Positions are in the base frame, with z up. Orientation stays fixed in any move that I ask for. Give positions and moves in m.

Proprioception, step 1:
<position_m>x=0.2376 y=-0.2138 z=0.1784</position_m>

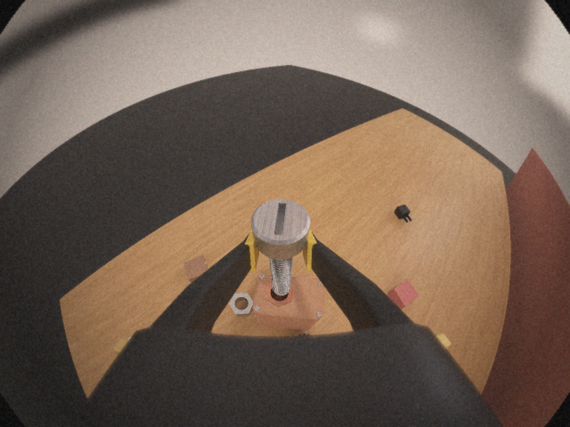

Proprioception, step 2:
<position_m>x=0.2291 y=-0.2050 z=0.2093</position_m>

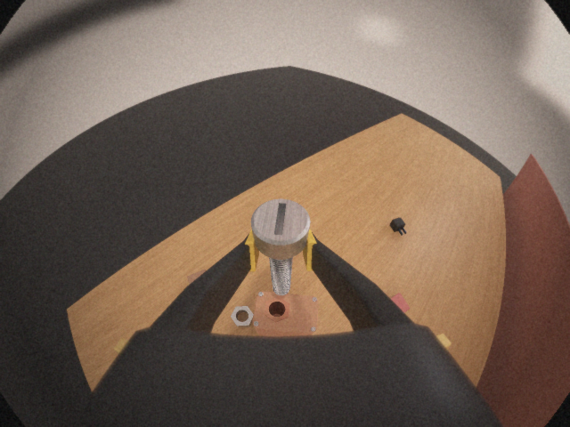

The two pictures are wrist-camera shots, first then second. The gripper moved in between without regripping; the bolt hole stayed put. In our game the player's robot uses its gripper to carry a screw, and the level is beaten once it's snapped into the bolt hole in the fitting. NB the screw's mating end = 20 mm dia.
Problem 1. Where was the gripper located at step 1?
x=0.2376 y=-0.2138 z=0.1784

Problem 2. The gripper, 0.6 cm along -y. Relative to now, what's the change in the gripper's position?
x=0.0000 y=-0.0060 z=0.0000
